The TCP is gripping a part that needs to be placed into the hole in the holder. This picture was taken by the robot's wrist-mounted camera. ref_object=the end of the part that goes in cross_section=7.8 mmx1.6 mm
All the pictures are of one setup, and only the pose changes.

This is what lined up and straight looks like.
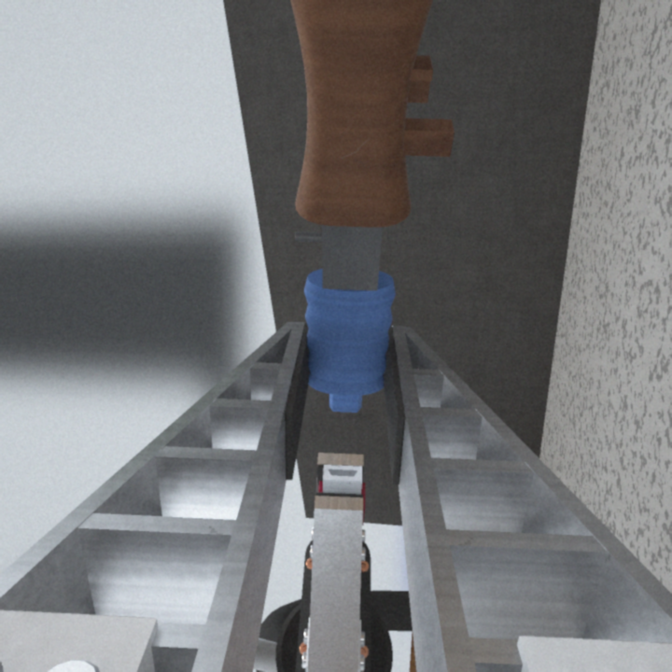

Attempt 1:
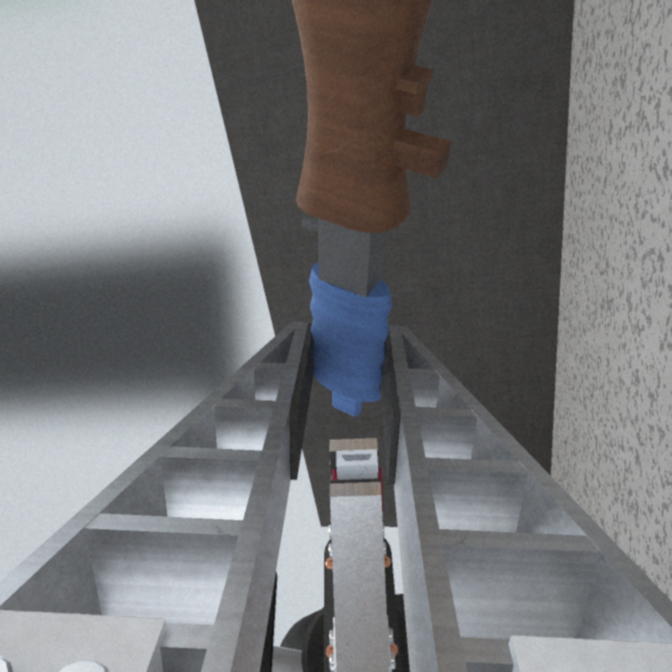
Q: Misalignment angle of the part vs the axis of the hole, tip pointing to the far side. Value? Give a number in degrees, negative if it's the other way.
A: 1

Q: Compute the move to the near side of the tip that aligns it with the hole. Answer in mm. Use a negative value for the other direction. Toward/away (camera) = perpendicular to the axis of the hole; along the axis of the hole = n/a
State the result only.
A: 0.7

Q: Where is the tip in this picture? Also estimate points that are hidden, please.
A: (345, 409)

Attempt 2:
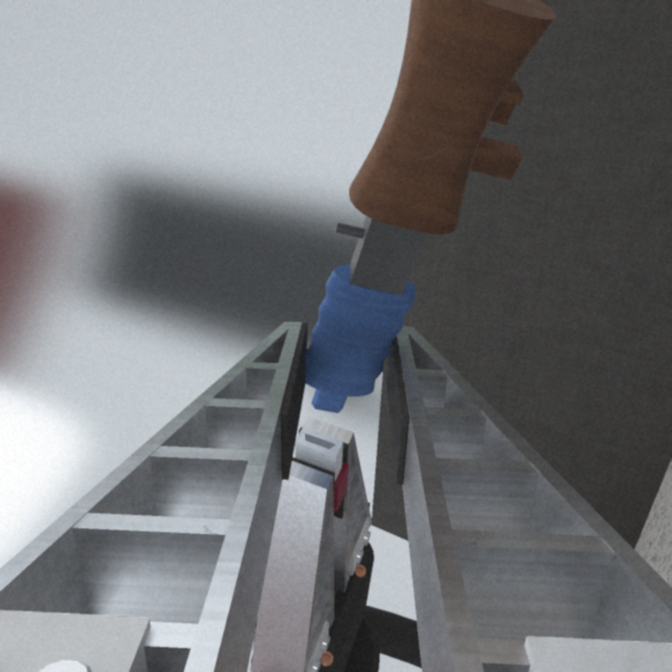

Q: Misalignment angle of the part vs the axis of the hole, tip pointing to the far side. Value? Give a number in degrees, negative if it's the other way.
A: 0

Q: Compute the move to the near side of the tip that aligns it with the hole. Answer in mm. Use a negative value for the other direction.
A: 4.3

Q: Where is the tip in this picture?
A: (326, 408)

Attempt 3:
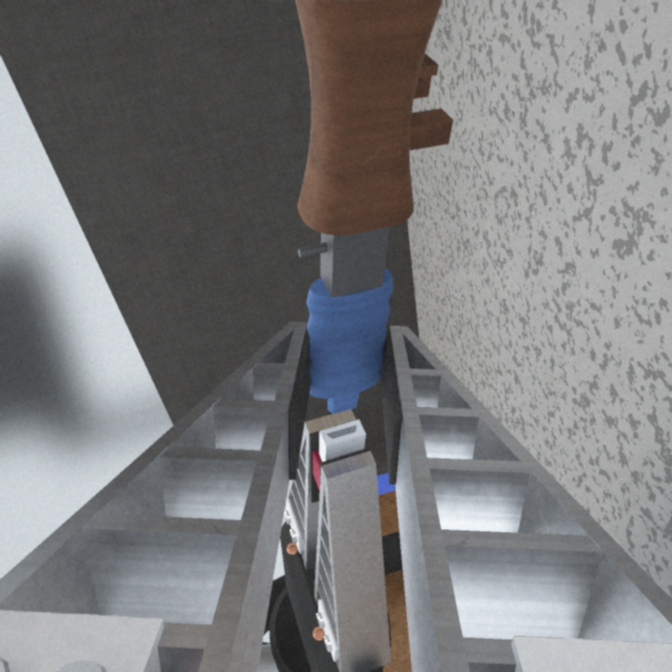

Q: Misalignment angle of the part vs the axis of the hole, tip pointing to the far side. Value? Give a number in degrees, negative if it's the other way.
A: 0

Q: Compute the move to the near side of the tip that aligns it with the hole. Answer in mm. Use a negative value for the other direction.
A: -0.1

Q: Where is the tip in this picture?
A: (343, 408)
